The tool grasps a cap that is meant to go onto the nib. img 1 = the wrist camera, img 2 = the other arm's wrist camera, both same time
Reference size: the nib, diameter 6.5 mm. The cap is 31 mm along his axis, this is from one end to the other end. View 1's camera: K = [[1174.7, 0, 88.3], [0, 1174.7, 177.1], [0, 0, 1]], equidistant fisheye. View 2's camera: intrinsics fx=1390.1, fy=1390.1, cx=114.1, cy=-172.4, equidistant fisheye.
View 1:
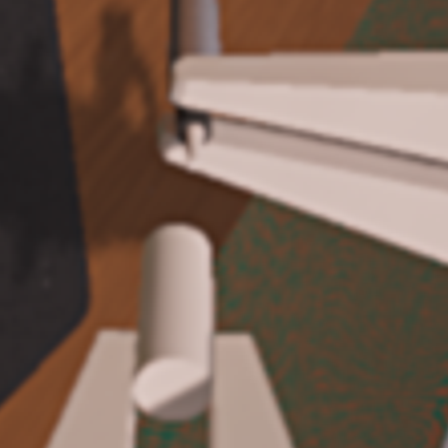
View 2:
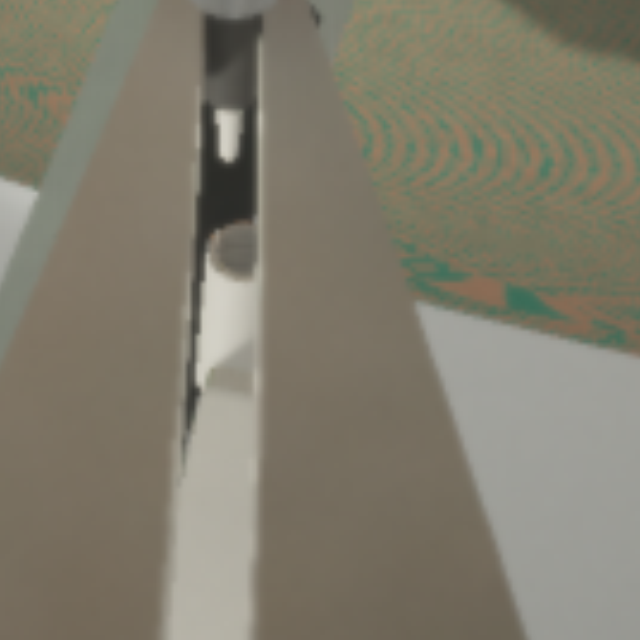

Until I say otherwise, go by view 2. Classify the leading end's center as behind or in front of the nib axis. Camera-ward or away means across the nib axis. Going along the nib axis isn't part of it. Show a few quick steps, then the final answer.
View 2: leading end at (244, 251), nib at (228, 153)
View 1: leading end at (176, 253), nib at (194, 165)
Let g be the gap along the axis, d the offset away from view 2's camera, and s the offset to the right in view 2
s ≈ 2.5 mm
In view 2 it looks 12.7 mm out along the axis: 0.65 g - 0.76 d + 0.01 s = 12.7
In view 1 it looks -2.5 mm across the axis (right is positive): -0.98 d - 0.21 s = -2.5
Solving: g = 21.9 mm, d = 2.0 mm
Answer: behind

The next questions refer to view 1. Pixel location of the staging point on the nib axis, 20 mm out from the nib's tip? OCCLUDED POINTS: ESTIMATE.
(193, 234)

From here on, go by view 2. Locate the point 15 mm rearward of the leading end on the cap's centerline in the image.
(237, 314)

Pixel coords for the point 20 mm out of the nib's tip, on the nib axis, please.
(225, 254)

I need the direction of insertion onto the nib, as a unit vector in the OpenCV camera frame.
[-0.04, -0.81, -0.59]

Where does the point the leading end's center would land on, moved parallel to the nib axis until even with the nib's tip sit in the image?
(250, 141)

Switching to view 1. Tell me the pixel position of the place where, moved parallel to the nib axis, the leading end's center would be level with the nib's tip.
(178, 175)
